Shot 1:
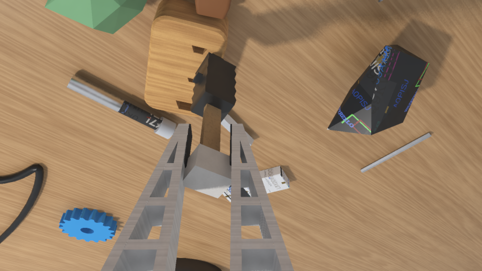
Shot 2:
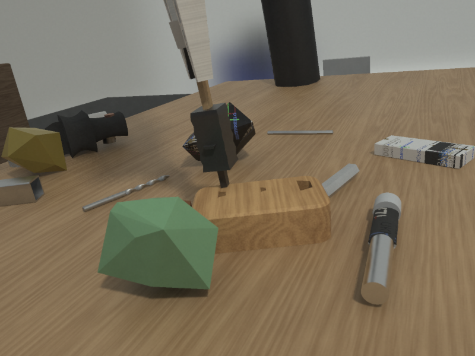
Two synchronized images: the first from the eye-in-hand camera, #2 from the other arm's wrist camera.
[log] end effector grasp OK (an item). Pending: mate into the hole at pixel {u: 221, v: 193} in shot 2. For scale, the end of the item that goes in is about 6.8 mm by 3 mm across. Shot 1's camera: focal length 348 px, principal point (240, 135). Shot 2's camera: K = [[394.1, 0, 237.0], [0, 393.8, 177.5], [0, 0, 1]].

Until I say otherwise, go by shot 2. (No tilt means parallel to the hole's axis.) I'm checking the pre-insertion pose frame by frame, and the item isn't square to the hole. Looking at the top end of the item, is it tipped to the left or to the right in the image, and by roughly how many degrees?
To the left, about 5°
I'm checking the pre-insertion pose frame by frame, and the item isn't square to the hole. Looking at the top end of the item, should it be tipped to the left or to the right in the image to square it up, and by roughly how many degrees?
To the right, about 5°
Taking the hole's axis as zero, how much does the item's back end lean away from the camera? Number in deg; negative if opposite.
0
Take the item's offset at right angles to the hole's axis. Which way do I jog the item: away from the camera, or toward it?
toward
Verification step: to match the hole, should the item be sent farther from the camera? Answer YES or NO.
NO
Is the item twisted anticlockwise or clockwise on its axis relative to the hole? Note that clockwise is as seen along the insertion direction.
Clockwise
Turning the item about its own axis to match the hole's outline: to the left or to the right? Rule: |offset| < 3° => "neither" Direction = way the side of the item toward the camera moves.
Right
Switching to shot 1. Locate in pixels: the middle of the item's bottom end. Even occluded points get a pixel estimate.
(216, 58)
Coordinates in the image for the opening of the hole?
(199, 50)
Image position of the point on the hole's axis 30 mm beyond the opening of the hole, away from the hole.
(192, 89)
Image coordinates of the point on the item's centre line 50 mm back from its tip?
(211, 121)
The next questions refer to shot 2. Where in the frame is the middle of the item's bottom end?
(225, 185)
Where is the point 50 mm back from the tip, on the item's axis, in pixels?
(204, 90)
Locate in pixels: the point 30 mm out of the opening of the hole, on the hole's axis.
(213, 135)
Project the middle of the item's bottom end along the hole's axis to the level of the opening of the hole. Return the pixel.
(225, 186)
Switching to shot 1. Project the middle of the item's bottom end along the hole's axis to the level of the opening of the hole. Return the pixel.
(216, 57)
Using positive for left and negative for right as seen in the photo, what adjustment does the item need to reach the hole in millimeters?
+9.4 mm
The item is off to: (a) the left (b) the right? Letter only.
b
